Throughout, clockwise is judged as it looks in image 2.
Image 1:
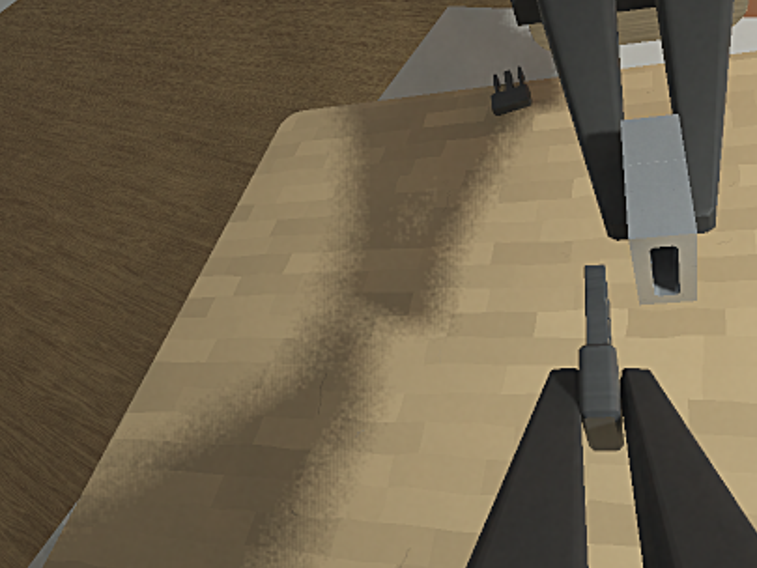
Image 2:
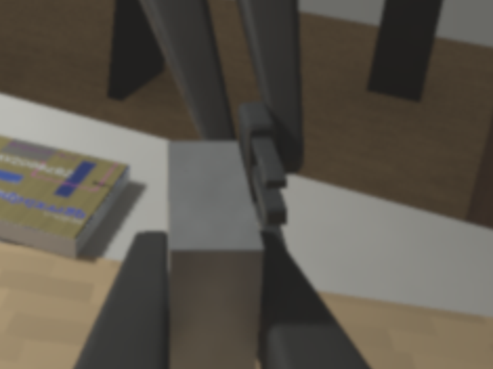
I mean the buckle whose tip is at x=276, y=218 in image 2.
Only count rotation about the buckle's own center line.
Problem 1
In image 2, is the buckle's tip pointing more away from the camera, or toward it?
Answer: toward
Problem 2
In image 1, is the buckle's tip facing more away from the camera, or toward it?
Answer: away
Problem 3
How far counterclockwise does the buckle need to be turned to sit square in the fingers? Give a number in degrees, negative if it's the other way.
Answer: +7
